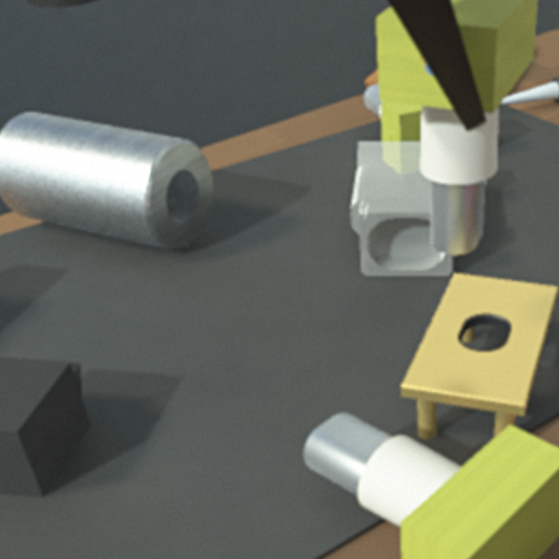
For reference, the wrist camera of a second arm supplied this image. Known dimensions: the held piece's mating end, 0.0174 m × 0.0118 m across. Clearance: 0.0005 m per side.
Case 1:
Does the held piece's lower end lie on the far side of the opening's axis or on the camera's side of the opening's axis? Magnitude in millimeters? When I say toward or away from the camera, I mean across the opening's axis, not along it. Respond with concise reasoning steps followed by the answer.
Tip at (457, 239), opening at (485, 332)
Gap along the axis ≈ 26.8 mm
Pushed straight in, it lands at (455, 327)
Its miss has a component of 4.1 px away from the camera
Scale that way ≈ 2.0 px/mm
Offset = 4.1 / 2.0 = 2.0 mm
Answer: 2.0 mm to the far side
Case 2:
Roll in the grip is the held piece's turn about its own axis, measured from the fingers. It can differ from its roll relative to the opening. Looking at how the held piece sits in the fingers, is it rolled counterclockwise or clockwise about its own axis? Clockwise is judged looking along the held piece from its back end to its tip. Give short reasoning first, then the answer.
Across its tip, its midline runs from (436, 236) to (478, 242)
Square in the fingers, that would run from (435, 240) to (478, 238)
So it's rolled about 24° clockwise
Answer: clockwise
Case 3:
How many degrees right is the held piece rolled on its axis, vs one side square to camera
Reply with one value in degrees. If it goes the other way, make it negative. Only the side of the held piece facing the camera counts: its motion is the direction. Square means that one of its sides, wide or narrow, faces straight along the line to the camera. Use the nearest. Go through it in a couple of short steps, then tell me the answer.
Across its tip, its midline runs from (436, 236) to (478, 242)
Square to the camera, that would run from (435, 239) to (478, 239)
So it's rolled about 16° left
Answer: -16
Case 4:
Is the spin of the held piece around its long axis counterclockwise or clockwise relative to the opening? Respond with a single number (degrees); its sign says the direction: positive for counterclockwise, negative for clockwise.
-3
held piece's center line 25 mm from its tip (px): (459, 144)
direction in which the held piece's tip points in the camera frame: [-0.01, 0.77, 0.64]
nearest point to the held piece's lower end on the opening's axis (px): (489, 244)
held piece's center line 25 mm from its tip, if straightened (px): (458, 144)
